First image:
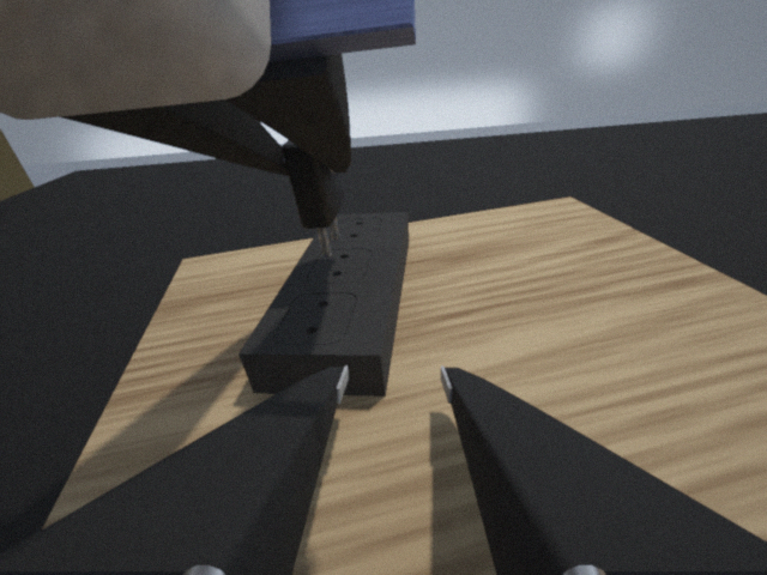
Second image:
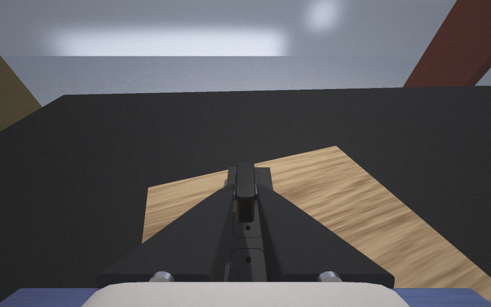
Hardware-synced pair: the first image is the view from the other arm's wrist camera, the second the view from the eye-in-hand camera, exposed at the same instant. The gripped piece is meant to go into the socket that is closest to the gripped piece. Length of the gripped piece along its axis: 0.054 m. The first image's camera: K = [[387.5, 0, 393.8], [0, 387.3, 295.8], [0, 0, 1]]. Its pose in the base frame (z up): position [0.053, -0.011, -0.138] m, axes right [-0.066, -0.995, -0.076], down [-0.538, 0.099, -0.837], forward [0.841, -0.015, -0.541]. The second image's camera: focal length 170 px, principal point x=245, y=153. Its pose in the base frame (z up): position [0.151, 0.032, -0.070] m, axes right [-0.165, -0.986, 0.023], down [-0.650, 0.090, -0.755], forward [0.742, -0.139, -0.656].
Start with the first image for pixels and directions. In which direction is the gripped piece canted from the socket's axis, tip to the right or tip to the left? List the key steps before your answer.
Tip at x=332, y=246
30 mm back along its center line: x=319, y=189
If it were straight, that would be at x=321, y=188
The difference has a component of 2.0 px to the left
At about 2.16 px/mm, that's 2.0 / 2.16 = 0.9 mm
Its back end leans asin(0.9 / 30) = 2° that way, so its tip points to the right
So: right

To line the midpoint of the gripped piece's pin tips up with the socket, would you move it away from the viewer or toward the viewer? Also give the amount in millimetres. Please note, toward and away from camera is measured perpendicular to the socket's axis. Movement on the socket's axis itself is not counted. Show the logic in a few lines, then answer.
The first image: tip at x=332, y=246, socket at x=340, y=264
The second image: tip at x=245, y=213, socket at x=247, y=218
Let g be the gap along the axis, d the offset away from the first image's camera, and s the offset to the right in the first image
s ≈ -2.8 mm
In the first image it looks 9.6 mm out along the axis: 0.89 g + 0.46 d = 9.6
In the second image it looks 4.0 mm out along the axis: 0.47 g + 0.82 d + 0.32 s = 4.0
Solving: g = 10.9 mm, d = -0.3 mm
So: 0.3 mm away

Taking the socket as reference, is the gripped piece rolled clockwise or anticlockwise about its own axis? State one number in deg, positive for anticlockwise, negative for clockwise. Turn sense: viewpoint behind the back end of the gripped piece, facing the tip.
0

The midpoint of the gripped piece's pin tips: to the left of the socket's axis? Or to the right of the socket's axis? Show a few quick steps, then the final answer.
Tip at x=332, y=246, socket at x=340, y=264
Gap along the axis ≈ 11.0 mm
Pushed straight in, it lands at x=335, y=265
Its miss has a component of 5.3 px to the left
Scale that way ≈ 1.92 px/mm
Offset = 5.3 / 1.92 = 2.8 mm
So: left

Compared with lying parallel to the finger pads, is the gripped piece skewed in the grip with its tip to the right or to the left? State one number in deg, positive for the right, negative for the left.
0

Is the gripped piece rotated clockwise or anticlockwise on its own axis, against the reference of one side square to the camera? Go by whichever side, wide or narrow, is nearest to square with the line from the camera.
clockwise
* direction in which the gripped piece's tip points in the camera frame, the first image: [0.10, 0.82, 0.56]
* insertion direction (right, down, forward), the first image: [0.08, 0.84, 0.54]
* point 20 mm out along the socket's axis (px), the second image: x=248, y=207
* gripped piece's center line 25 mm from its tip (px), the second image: x=245, y=199
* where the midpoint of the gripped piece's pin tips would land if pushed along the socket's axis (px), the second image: x=245, y=219

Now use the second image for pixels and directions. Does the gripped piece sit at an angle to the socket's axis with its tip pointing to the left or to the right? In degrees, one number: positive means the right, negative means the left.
1
